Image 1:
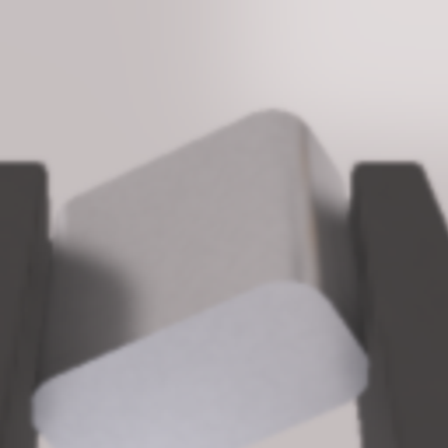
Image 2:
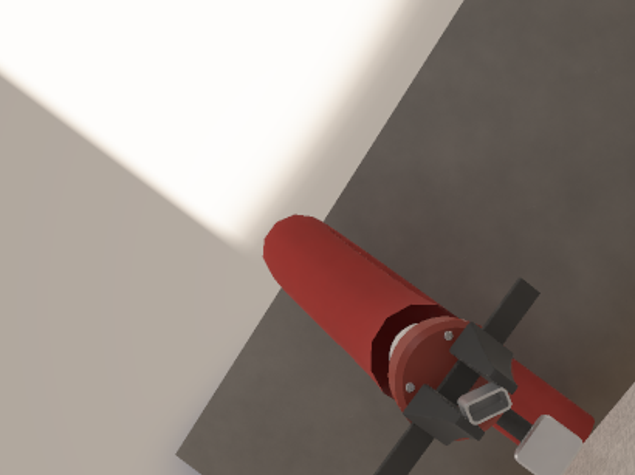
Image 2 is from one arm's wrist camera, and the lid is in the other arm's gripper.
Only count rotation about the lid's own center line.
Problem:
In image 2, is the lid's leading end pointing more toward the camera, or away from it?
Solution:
Toward

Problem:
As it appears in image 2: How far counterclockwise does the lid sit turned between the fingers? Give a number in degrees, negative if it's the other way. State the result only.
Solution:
-30

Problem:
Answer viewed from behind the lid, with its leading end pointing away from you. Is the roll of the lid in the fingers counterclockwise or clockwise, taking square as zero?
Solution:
Counterclockwise

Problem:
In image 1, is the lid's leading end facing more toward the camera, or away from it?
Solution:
Away

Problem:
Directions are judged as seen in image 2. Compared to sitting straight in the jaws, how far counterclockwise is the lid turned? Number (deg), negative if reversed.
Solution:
-30
